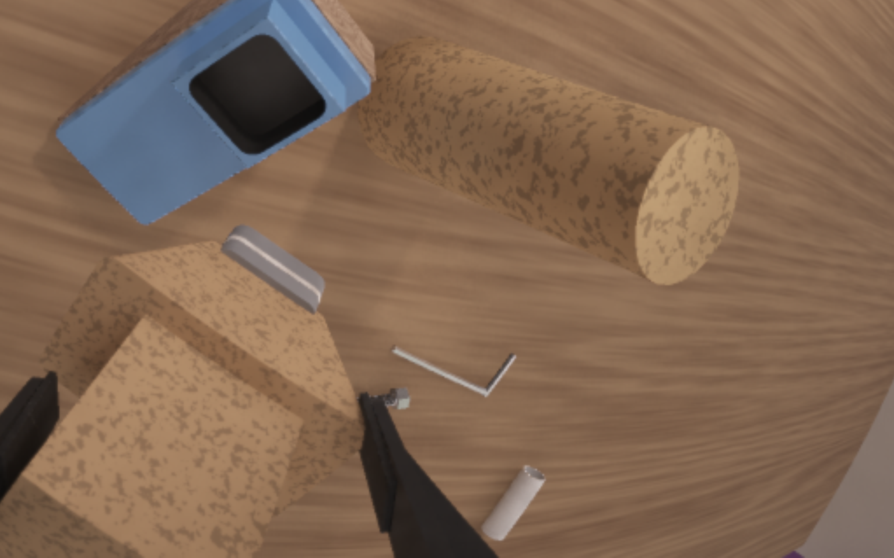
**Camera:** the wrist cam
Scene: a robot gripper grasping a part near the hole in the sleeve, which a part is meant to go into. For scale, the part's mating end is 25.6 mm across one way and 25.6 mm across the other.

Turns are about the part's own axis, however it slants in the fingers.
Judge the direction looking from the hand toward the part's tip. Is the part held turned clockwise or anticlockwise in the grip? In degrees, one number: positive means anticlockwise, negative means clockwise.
-30
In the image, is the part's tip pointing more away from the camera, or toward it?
away
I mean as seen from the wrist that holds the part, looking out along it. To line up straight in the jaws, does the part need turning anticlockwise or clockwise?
anticlockwise
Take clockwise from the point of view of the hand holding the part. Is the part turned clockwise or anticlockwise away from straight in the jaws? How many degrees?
clockwise, 30 deg
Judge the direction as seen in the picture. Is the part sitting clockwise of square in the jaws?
yes
